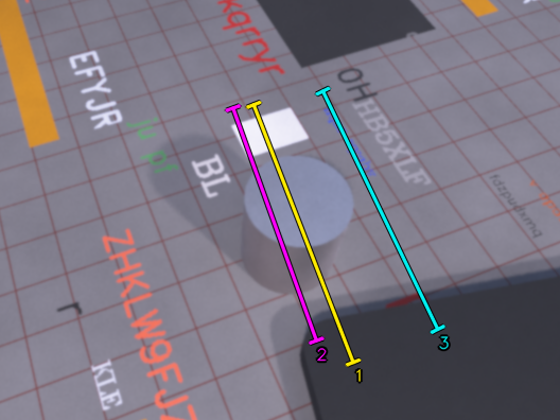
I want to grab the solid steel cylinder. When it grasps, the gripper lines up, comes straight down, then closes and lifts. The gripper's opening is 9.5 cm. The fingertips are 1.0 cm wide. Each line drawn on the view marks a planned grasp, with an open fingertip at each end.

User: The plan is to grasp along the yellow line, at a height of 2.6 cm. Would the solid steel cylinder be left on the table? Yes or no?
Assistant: No
